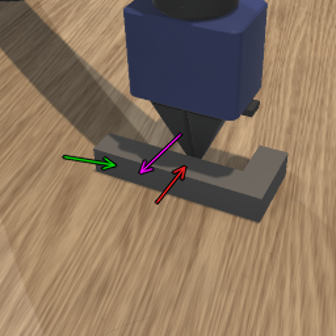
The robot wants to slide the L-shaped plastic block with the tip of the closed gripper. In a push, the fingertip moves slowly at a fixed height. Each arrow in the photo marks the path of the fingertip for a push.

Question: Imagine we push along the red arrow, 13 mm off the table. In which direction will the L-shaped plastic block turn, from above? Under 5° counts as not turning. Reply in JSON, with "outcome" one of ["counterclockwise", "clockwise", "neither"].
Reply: {"outcome": "clockwise"}

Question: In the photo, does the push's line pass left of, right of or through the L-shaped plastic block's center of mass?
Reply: Left of it

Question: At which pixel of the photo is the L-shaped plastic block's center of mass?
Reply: (197, 174)

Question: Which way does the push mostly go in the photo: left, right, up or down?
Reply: up

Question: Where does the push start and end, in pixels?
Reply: From (157, 202) to (184, 167)
